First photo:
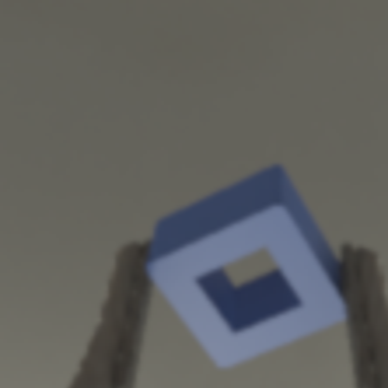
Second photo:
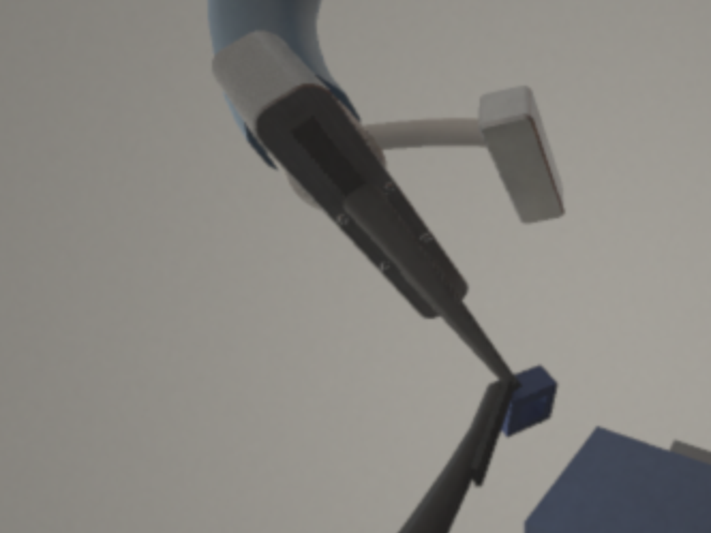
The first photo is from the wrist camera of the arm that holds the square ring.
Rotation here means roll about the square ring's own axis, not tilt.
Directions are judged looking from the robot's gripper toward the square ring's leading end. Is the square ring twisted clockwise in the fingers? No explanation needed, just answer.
No

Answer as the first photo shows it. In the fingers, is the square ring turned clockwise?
No

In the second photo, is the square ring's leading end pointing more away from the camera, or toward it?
Toward

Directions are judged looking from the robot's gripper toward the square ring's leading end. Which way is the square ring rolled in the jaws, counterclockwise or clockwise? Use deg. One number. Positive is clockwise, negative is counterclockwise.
-30
